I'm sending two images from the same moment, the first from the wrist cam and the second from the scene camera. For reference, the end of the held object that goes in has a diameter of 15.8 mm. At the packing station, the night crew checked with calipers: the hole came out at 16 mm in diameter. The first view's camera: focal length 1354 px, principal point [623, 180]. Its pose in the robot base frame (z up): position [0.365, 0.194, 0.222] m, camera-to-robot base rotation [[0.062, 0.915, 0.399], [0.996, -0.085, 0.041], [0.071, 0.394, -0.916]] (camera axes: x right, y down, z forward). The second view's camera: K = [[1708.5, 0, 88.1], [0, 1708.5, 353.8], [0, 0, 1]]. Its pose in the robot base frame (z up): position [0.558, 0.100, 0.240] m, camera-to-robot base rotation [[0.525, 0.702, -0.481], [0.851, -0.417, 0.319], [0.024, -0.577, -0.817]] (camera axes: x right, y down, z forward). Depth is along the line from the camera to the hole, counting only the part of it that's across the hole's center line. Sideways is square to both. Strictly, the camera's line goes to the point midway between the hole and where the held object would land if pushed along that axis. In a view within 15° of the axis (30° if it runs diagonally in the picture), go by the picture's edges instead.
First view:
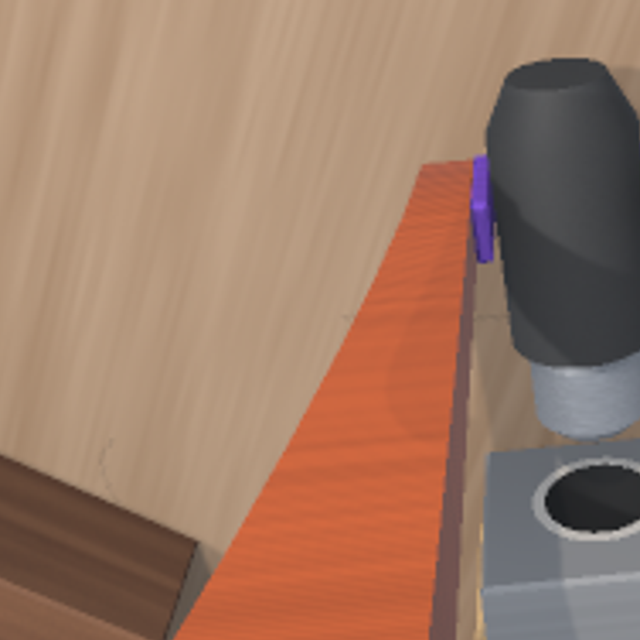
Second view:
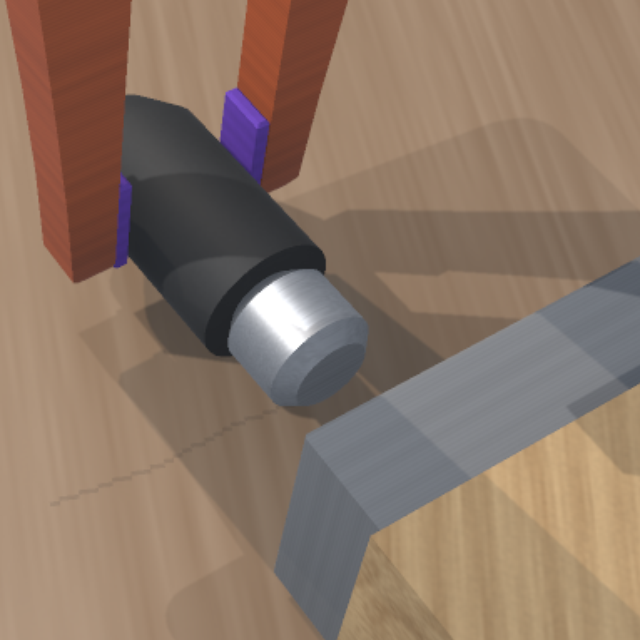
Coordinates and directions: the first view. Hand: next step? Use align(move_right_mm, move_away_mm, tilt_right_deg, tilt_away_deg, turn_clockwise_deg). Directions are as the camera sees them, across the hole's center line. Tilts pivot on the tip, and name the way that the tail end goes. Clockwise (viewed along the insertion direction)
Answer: align(-0.1, 0.0, 1, -1, 0)
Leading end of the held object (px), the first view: [594, 419]
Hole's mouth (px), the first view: [600, 497]
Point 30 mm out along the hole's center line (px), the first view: [584, 313]
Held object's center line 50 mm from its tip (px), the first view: [556, 78]
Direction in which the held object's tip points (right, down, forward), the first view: [0.09, 0.92, 0.38]
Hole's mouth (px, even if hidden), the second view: [393, 450]
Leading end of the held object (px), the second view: [331, 374]
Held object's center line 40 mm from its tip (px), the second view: [154, 177]
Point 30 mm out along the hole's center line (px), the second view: [255, 285]
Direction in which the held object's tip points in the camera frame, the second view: [0.55, 0.68, -0.49]
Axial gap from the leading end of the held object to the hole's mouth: 13 mm
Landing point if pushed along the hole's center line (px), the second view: [394, 450]
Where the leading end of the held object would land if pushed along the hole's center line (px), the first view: [600, 497]
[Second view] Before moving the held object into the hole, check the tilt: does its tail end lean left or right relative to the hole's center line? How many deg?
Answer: Left, 1.7 degrees
